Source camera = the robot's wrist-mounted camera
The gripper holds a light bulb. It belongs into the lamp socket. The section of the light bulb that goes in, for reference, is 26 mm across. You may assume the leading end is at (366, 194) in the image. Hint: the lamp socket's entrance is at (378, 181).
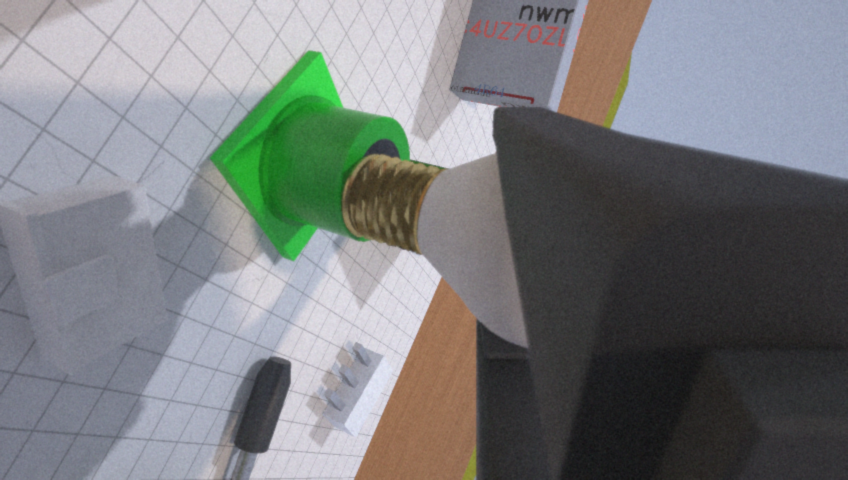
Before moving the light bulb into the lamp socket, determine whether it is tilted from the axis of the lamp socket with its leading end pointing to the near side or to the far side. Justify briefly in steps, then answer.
If it were straight, the light bulb would be seen about 58° from end-on
It's seen about 56° from end-on
Its rear end leans 58 - 56 = 2° to the near side, so its leading end points to the far side
Answer: far side

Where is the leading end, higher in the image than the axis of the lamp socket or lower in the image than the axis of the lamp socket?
lower

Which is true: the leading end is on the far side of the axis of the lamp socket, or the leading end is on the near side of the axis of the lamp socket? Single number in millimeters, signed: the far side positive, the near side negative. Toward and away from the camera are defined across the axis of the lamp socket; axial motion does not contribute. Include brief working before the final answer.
Leading end at (366, 194), lamp socket at (378, 181)
Gap along the axis ≈ 0.6 mm
Pushed straight in, it lands at (364, 194)
Its miss has a component of 9.9 px to the near side
Scale that way ≈ 1.69 px/mm
Offset = 9.9 / 1.69 = 5.9 mm
Answer: -5.9
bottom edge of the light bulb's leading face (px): (357, 232)
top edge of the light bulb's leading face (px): (376, 156)
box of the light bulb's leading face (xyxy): [342, 156, 388, 232]
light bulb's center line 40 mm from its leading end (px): (487, 226)
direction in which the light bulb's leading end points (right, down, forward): [-0.86, -0.25, 0.44]
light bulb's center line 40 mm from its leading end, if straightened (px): (488, 229)
